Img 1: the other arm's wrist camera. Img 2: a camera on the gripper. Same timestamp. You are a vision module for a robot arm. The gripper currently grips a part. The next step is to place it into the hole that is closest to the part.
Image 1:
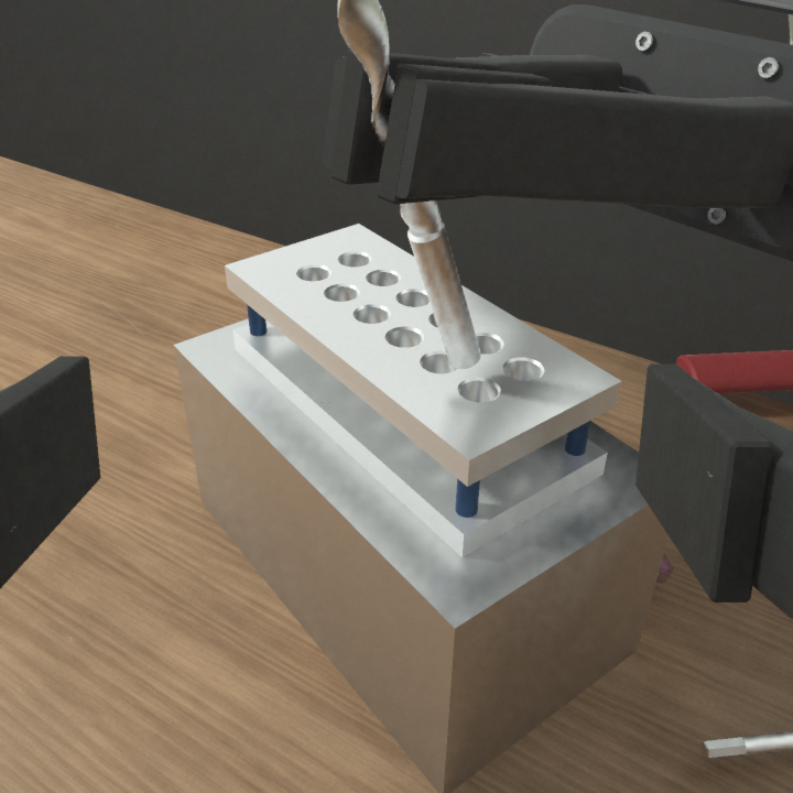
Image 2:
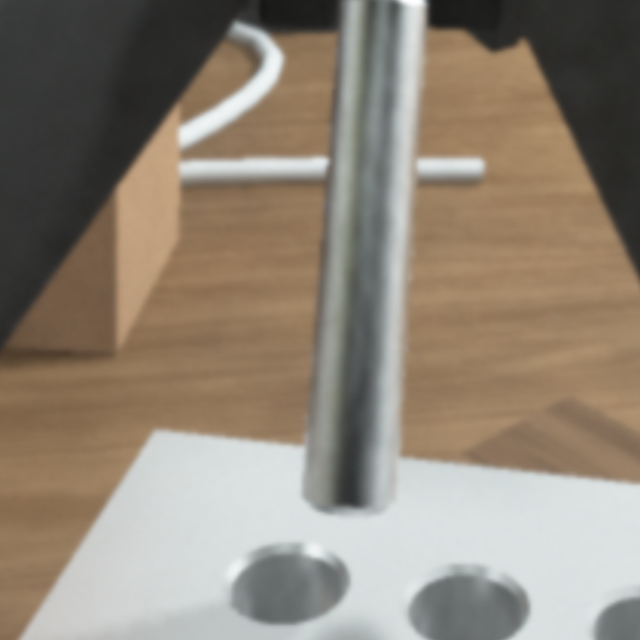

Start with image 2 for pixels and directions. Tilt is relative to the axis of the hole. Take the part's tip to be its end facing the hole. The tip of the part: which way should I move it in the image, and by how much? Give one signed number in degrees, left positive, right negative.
-4°

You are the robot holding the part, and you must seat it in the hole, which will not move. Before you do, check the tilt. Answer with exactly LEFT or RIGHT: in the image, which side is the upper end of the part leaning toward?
RIGHT

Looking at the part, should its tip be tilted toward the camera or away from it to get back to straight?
away

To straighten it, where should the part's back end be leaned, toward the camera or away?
It should be leaned toward the camera.

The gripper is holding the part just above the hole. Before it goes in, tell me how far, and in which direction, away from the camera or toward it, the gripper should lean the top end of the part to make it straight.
20 degrees, toward the camera

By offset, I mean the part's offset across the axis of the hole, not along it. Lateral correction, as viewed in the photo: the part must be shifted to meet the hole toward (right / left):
Left
